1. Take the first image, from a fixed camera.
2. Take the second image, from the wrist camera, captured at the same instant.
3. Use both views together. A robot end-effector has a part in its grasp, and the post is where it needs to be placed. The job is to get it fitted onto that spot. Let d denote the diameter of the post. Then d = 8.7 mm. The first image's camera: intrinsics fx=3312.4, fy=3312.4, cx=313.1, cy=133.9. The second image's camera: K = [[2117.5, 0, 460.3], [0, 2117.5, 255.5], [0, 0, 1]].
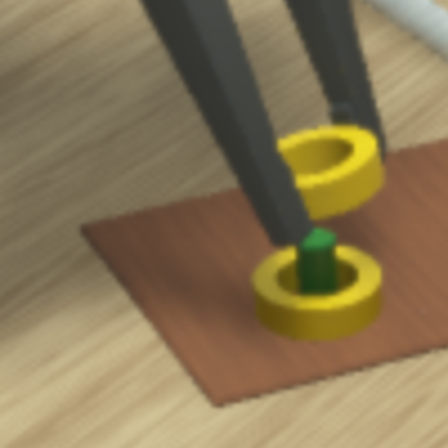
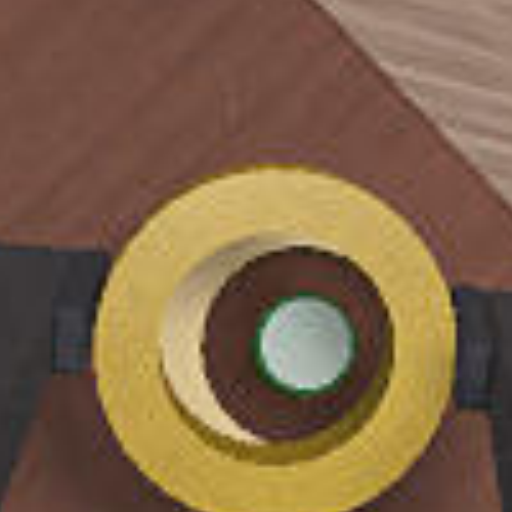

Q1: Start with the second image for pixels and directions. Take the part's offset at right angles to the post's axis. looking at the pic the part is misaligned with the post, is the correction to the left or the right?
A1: to the right
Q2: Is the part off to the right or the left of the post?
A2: It's off to the left.
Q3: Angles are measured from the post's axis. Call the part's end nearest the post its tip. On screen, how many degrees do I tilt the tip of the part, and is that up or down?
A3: 11°, down
